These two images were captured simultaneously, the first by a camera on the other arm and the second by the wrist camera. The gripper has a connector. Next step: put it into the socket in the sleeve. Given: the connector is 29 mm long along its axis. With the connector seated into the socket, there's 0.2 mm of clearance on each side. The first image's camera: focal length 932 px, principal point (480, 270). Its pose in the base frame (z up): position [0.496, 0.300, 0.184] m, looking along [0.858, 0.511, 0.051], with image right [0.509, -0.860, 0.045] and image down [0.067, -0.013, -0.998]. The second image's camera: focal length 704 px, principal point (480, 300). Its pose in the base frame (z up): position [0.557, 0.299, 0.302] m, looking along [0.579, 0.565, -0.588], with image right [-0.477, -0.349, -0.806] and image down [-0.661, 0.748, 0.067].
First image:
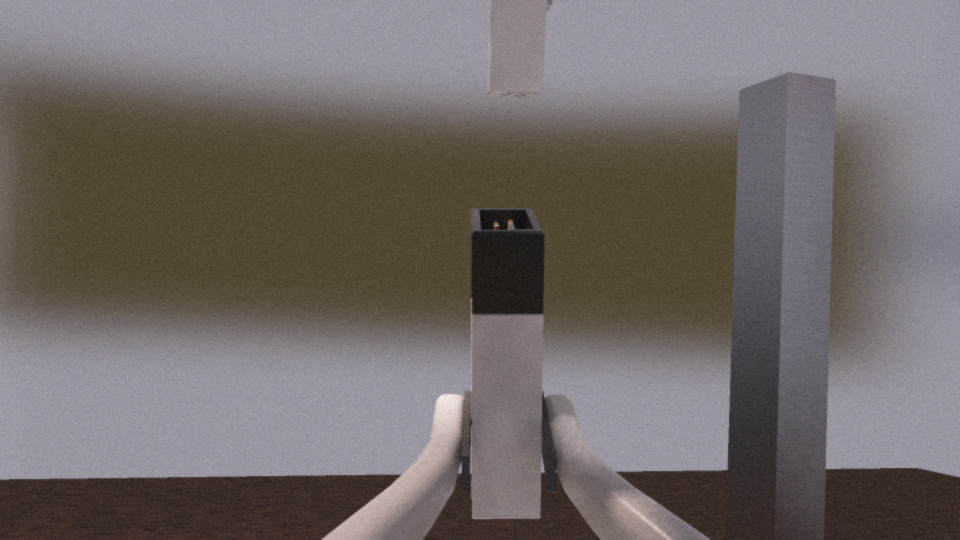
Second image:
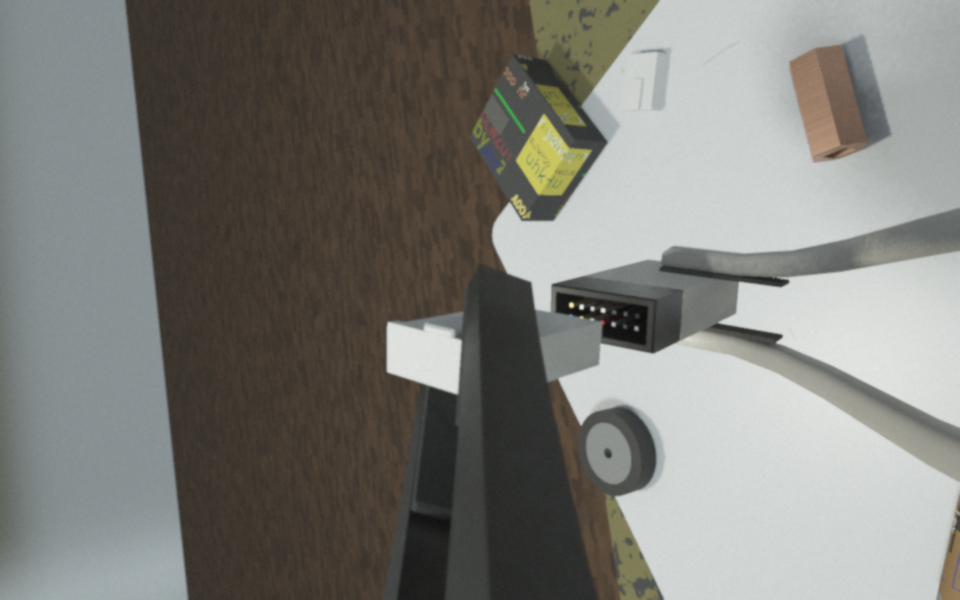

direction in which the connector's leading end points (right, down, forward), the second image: [0.66, -0.11, 0.74]
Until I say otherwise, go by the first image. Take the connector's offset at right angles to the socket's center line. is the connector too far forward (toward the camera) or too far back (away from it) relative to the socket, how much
too far forward, 1.5 mm
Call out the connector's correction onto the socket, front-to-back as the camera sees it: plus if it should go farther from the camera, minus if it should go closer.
+1.5 mm
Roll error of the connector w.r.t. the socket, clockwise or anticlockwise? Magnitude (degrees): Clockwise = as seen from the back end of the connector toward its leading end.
0 deg
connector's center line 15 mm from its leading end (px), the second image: (497, 346)
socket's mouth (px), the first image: (504, 218)
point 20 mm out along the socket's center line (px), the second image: (543, 337)
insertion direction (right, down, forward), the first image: [0.00, 0.98, 0.21]
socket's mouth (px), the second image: (599, 317)
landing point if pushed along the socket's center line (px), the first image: (511, 220)
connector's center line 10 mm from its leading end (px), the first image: (515, 28)
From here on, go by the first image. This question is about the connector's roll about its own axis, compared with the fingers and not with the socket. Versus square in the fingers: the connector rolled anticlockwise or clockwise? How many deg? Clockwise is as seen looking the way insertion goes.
31 deg anticlockwise
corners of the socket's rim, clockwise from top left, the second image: (555, 291), (648, 306), (646, 346), (554, 328)
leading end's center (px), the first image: (512, 95)
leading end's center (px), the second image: (552, 332)
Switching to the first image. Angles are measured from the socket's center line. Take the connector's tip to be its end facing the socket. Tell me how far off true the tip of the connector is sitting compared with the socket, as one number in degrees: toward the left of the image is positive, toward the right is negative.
2°
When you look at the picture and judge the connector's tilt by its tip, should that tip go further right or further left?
The tip should go further right.
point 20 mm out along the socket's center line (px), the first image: (505, 91)
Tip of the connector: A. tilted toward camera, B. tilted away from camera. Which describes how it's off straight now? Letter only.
A
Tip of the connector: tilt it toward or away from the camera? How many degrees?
Away, 3°
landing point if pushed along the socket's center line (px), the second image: (606, 313)
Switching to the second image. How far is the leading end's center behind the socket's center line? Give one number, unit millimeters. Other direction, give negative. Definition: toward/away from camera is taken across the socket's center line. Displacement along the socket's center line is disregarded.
-1.8
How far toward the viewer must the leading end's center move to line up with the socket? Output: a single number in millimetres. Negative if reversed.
-1.8
